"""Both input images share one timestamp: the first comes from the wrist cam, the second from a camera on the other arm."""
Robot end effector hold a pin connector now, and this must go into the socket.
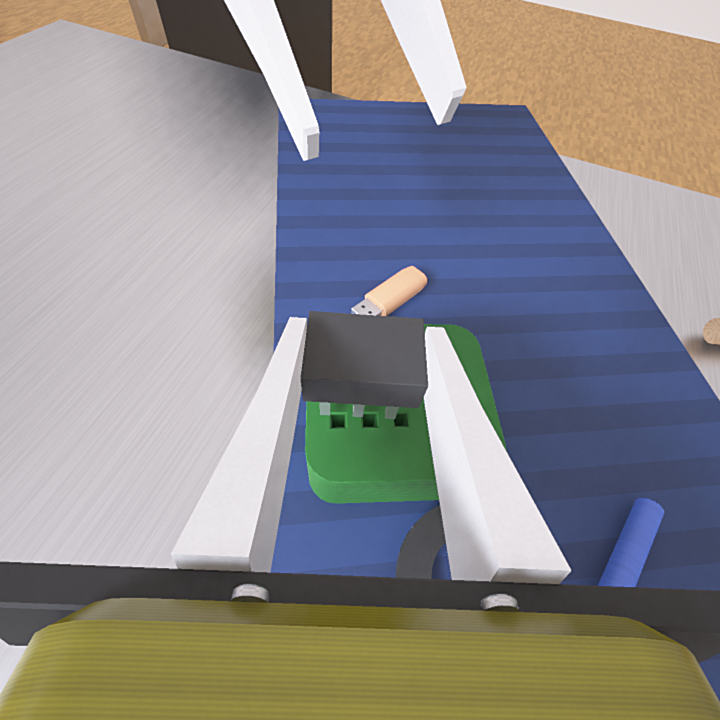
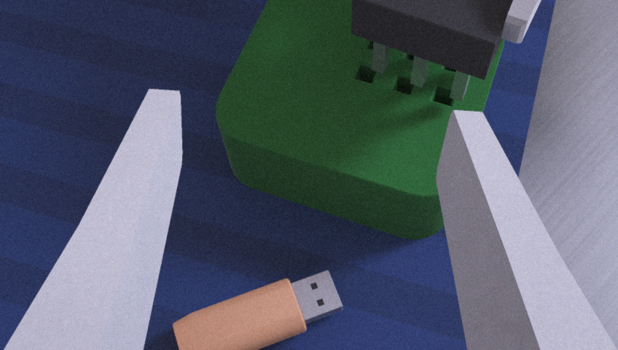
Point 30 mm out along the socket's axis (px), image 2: (420, 1)
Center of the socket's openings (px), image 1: (369, 405)
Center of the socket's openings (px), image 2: (410, 67)
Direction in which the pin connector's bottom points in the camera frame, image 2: [0.05, 0.46, 0.89]
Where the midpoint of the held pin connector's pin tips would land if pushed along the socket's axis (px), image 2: (424, 74)
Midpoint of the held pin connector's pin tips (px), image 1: (358, 397)
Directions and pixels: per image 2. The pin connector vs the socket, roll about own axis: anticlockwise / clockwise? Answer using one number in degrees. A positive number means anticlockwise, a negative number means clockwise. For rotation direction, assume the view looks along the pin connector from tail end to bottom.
-5
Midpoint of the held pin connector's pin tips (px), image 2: (425, 65)
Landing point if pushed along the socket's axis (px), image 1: (357, 403)
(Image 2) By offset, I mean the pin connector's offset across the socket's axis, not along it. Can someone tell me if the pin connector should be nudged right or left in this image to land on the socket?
It should be nudged left.
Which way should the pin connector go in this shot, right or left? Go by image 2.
It should go left.
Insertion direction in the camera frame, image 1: [-0.07, 0.54, 0.84]
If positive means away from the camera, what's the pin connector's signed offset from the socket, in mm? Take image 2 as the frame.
-1.7 mm
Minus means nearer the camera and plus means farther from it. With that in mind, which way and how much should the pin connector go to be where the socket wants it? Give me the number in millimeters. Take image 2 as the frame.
+1.7 mm
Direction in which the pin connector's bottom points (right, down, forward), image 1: [-0.07, 0.54, 0.84]
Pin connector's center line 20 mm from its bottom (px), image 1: (362, 370)
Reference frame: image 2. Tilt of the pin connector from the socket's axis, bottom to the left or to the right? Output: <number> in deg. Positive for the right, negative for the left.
0
